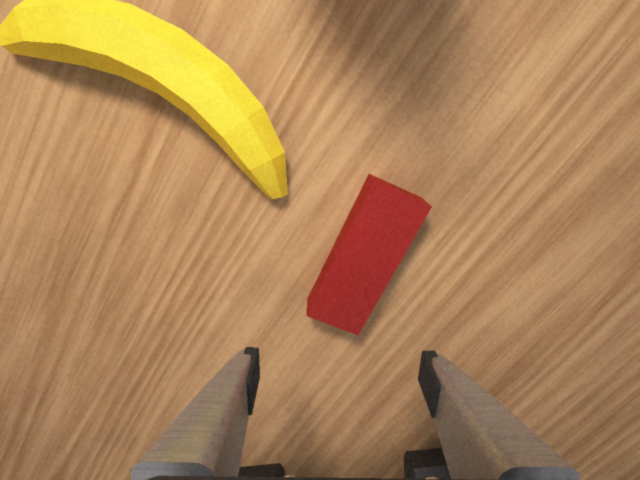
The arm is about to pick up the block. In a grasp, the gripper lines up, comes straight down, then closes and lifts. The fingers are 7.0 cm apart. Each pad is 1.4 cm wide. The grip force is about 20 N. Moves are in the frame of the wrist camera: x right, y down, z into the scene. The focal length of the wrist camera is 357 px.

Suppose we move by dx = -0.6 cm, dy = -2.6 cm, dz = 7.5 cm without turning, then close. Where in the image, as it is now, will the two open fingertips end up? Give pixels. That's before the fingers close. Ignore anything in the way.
(270, 282) and (378, 285)

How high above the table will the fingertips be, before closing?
0.9 cm

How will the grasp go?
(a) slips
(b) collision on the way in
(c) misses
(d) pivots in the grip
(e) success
b

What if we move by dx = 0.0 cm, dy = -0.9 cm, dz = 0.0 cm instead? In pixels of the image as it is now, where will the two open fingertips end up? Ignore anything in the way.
(259, 342) and (419, 345)

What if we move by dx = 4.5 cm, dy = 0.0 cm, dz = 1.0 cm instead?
(360, 355) and (509, 357)

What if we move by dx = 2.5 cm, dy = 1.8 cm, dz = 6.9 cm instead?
(318, 354) and (429, 356)

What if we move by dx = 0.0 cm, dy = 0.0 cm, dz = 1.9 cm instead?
(266, 348) and (408, 351)

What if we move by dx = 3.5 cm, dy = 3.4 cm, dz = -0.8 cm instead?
(340, 451) and (508, 453)

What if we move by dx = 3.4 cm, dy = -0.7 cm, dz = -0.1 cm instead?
(337, 346) and (496, 349)

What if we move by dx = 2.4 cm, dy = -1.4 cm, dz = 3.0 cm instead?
(314, 315) and (448, 317)

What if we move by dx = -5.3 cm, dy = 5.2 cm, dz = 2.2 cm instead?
(160, 452) and (301, 454)
